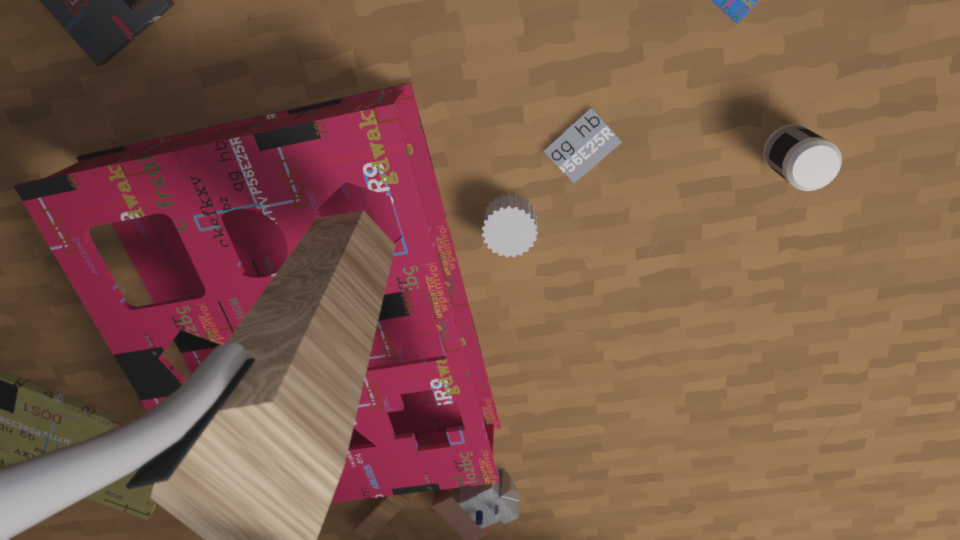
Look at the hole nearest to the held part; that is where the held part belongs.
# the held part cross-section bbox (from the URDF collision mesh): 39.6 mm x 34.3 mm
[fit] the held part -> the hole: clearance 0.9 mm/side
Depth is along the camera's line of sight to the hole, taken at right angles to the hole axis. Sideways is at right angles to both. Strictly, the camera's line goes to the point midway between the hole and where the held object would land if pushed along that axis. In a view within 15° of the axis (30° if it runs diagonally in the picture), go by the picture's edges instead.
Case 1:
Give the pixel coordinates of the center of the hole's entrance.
(359, 223)
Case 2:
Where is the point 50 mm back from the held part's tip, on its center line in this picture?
(329, 298)
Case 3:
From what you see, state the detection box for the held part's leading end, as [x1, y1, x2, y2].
[305, 211, 393, 292]
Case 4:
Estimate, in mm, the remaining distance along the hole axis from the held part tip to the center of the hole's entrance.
29 mm
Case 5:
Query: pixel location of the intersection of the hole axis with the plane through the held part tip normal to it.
(344, 250)
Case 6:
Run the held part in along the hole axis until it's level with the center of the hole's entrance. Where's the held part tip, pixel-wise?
(364, 225)
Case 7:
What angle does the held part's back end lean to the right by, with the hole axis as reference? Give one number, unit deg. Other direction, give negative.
+2
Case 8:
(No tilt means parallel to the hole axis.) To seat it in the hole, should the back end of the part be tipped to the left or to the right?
left
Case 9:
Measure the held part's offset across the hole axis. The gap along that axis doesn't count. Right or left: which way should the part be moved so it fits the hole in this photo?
left
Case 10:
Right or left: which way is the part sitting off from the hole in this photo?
right
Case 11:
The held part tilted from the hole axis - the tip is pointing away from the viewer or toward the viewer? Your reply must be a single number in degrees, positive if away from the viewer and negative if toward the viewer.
+9
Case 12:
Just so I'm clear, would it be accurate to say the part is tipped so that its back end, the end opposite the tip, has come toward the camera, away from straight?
Yes
